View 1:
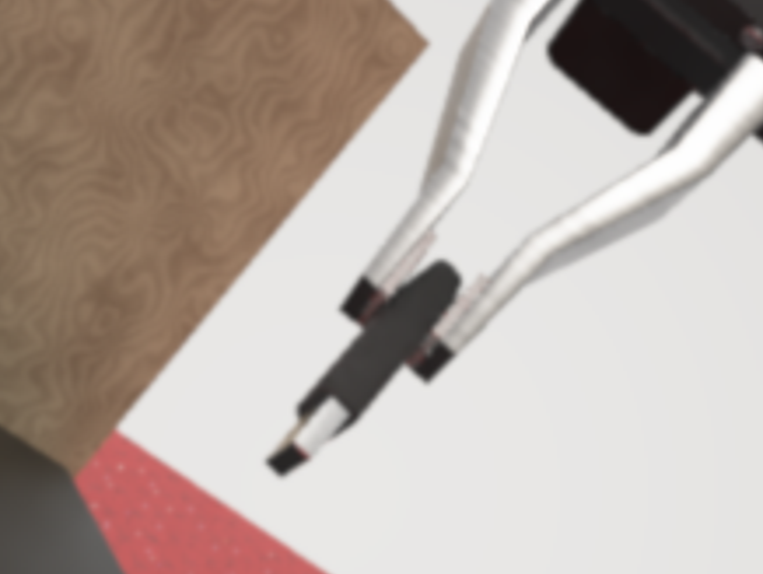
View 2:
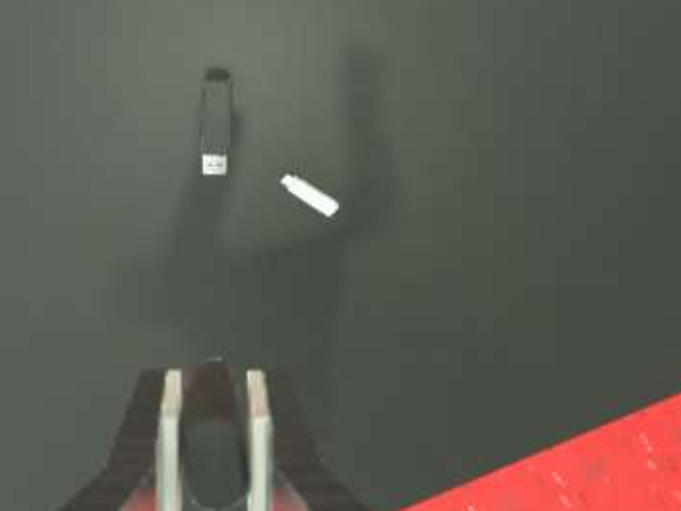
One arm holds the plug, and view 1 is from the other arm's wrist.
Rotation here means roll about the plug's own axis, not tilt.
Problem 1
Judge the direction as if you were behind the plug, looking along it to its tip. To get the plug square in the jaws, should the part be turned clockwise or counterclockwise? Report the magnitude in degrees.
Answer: Clockwise, 9°
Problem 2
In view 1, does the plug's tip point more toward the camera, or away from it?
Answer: Toward
